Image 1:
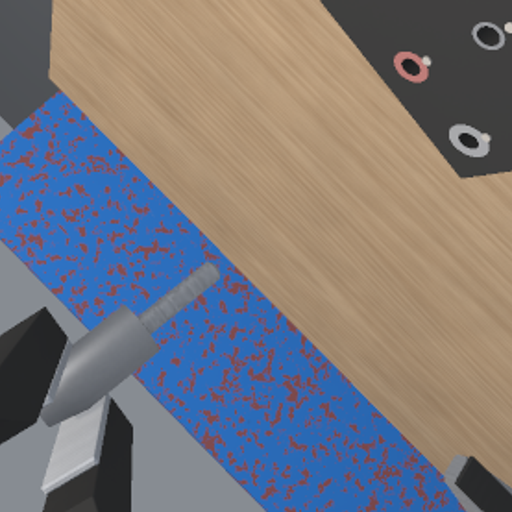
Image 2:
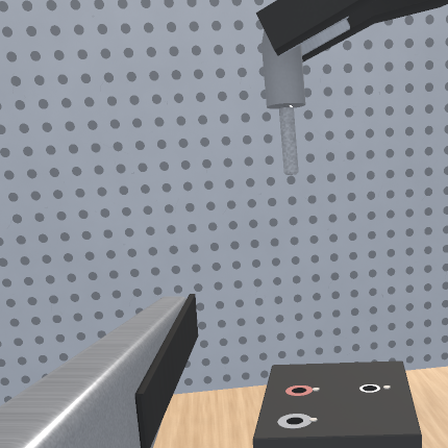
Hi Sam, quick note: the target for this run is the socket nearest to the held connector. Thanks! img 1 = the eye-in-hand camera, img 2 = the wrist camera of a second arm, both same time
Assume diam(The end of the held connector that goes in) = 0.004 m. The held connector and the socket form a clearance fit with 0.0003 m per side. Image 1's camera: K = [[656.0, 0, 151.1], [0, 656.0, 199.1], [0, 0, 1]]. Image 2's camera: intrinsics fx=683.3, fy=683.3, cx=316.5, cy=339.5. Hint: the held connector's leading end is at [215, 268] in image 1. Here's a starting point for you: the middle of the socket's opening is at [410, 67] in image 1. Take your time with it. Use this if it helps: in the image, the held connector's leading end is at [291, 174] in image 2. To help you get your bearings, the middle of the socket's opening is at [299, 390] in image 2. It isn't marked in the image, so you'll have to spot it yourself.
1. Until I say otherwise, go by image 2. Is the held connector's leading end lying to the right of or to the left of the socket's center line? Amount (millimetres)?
right, 1.3 mm
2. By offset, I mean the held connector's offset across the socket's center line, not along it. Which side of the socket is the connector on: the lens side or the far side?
the far side
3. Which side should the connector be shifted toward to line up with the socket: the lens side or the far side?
the lens side
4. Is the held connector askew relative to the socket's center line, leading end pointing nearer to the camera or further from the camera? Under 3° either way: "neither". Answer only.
nearer
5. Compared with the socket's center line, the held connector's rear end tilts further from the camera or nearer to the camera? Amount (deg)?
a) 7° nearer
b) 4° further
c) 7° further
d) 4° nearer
c
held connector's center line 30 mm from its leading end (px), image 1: [88, 370]
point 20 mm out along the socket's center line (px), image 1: [355, 126]
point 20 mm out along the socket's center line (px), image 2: [295, 327]
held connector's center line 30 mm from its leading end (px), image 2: [282, 58]
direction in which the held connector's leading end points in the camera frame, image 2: [0.07, 0.98, 0.19]
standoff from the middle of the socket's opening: 63.6 mm
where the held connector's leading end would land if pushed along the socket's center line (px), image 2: [303, 389]
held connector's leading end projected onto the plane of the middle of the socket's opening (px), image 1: [411, 61]
